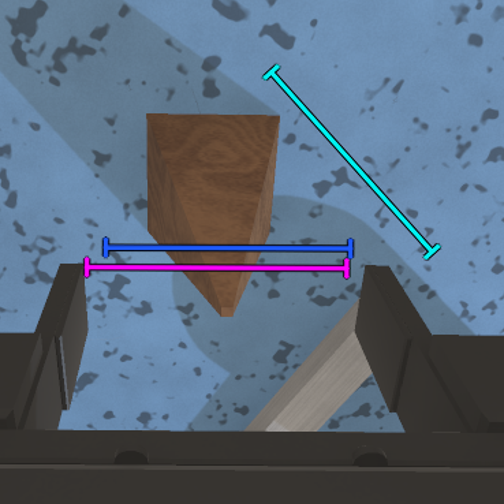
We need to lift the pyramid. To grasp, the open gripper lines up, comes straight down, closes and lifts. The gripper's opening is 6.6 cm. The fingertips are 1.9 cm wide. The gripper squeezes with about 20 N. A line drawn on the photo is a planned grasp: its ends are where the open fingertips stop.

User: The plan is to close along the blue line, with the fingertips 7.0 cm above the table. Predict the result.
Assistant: It's held firmly, and lifts cleanly.
